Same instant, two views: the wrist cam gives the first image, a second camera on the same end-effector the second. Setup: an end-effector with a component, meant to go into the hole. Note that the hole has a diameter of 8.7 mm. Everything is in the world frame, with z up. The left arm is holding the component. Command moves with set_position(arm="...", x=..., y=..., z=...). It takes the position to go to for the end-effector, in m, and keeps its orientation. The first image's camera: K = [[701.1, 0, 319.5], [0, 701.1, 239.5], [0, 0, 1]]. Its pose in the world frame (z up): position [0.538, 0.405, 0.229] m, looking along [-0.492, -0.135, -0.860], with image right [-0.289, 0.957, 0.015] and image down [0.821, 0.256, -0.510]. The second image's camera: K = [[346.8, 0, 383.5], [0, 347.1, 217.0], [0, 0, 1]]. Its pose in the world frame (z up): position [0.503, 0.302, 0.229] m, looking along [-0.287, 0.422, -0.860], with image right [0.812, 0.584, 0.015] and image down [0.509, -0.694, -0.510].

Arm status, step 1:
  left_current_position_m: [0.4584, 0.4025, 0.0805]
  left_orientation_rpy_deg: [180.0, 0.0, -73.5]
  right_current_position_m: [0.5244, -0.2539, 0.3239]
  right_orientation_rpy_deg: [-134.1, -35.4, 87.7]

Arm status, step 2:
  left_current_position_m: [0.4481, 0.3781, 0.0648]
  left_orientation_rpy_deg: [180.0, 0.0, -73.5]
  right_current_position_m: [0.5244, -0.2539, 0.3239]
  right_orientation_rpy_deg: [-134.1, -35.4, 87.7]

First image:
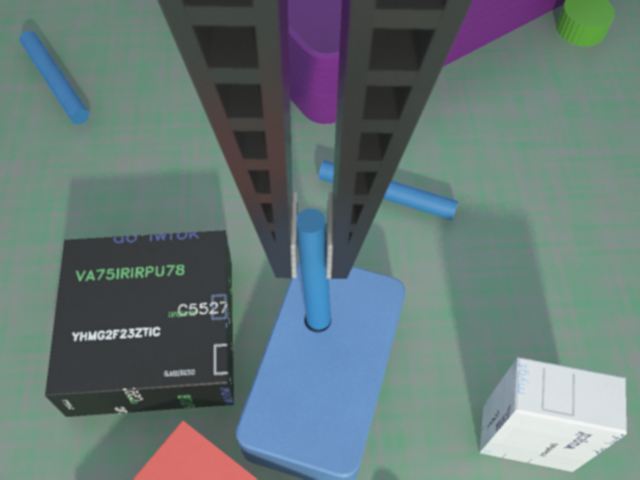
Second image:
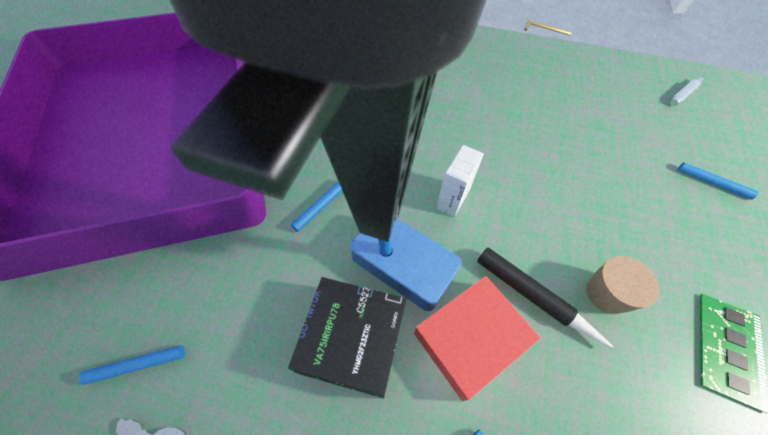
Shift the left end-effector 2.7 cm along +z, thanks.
set_position(arm="left", x=0.4481, y=0.3781, z=0.0918)

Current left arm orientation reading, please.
[180.0, 0.0, -73.5]

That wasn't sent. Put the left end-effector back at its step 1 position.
set_position(arm="left", x=0.4584, y=0.4025, z=0.0805)
